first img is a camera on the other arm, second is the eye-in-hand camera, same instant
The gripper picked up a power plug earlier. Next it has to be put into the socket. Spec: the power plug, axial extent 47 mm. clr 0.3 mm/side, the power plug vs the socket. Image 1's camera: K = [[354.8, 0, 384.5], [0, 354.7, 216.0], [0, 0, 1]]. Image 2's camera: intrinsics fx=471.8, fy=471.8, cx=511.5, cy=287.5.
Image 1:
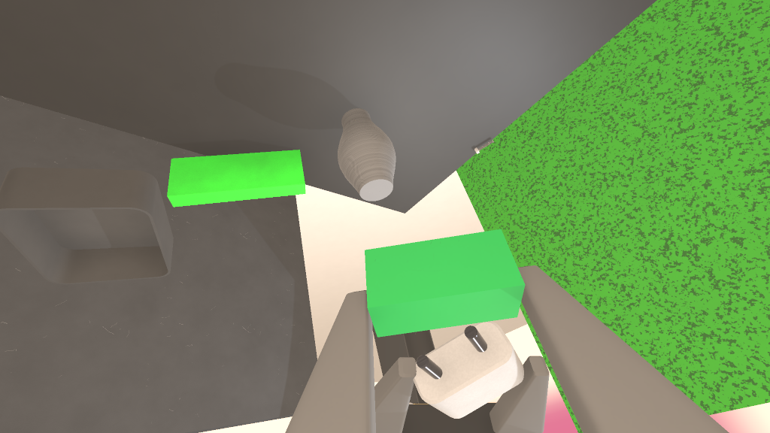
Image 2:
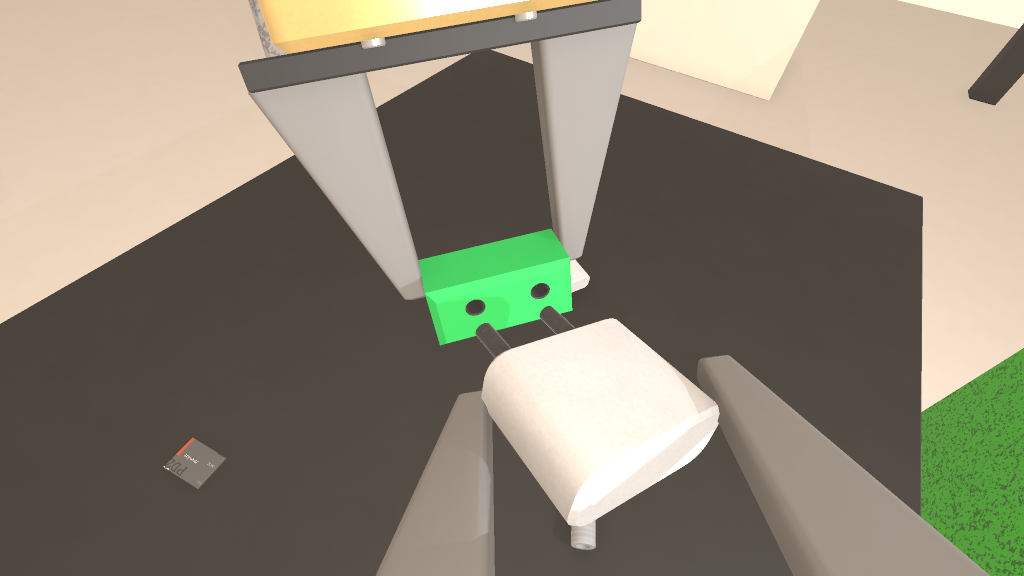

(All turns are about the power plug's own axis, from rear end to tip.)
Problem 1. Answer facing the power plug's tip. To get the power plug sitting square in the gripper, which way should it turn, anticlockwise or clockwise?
Clockwise
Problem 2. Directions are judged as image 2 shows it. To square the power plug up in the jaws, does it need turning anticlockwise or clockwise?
Anticlockwise
